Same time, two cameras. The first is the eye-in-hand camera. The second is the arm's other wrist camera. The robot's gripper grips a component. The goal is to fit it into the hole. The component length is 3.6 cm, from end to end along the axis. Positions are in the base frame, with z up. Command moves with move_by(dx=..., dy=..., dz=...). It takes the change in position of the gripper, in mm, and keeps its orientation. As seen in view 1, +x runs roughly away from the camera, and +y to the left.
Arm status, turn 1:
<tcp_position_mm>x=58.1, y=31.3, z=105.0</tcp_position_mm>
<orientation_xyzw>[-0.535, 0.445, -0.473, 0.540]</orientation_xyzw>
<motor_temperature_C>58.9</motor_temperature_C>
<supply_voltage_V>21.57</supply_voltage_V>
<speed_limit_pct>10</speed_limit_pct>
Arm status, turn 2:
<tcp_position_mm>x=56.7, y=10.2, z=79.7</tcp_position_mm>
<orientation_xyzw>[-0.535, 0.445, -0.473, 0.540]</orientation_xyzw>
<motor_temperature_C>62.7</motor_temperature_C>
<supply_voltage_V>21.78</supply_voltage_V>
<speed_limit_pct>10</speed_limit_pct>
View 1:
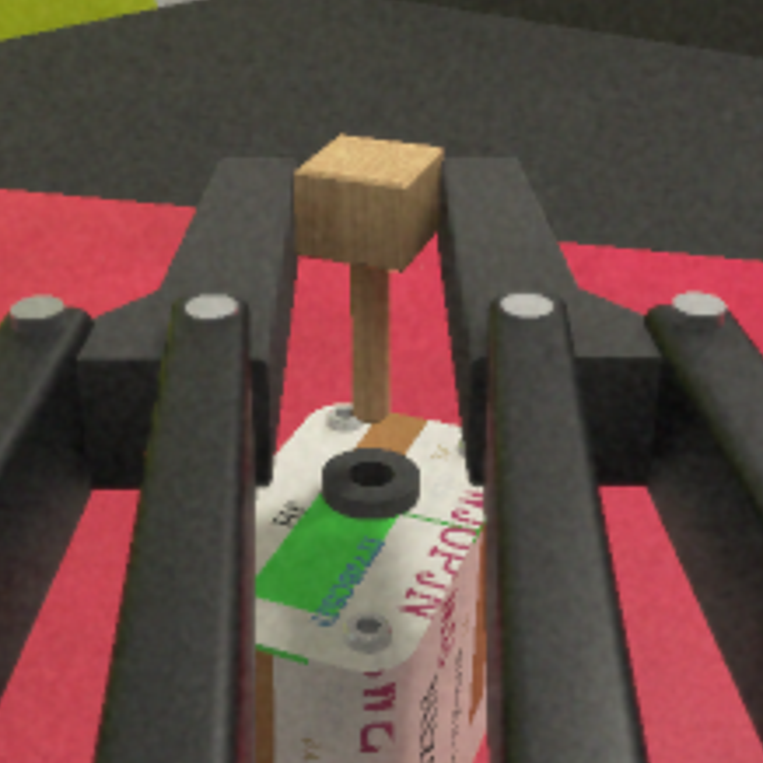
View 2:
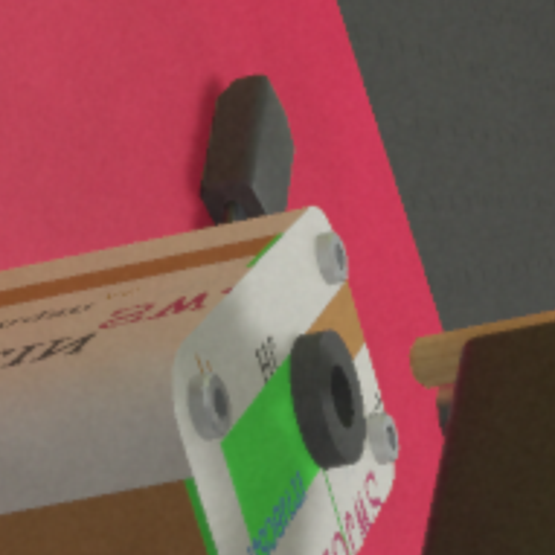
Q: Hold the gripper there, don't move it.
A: move_by(dx=0.0, dy=0.0, dz=0.0)

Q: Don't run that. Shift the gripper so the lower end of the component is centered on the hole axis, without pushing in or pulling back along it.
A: move_by(dx=-2.4, dy=-0.5, dz=0.0)
